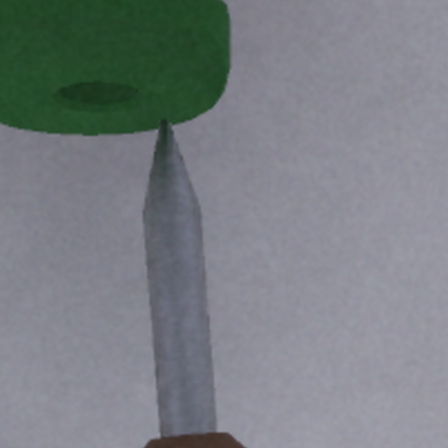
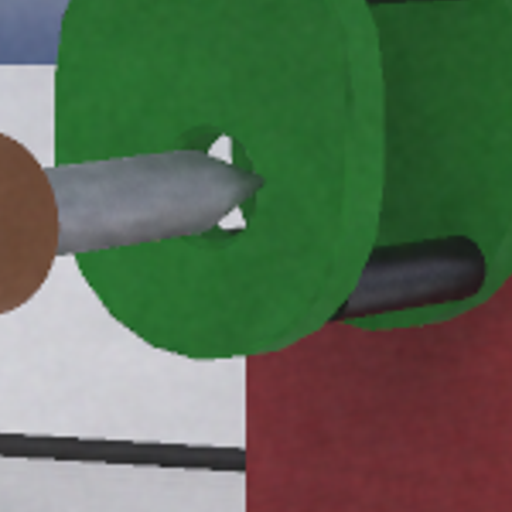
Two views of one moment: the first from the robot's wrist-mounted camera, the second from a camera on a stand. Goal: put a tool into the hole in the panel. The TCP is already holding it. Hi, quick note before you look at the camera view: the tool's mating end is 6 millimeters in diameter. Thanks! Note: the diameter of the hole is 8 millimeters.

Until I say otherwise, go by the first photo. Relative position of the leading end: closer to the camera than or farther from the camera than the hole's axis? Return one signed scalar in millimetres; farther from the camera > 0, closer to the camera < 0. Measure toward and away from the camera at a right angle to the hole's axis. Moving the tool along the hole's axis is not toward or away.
-1

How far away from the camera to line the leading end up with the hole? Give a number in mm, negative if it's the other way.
+1

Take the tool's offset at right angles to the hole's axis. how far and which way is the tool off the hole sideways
7 mm right

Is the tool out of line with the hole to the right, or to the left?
right

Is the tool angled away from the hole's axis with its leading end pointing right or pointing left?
left

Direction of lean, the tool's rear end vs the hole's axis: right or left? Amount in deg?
right, 4.8 degrees

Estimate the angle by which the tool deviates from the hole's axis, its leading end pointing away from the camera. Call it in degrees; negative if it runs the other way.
-0.2

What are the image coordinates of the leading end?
(164, 120)

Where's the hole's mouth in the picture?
(98, 97)

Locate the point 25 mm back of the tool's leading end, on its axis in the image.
(184, 370)

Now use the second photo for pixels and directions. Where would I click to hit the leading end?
(259, 181)

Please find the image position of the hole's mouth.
(208, 187)

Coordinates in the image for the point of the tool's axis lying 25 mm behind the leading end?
(59, 211)

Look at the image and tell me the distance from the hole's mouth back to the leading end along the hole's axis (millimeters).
3 mm

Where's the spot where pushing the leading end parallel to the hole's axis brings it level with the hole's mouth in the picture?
(280, 179)

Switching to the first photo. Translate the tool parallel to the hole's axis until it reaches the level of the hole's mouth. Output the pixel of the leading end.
(164, 94)
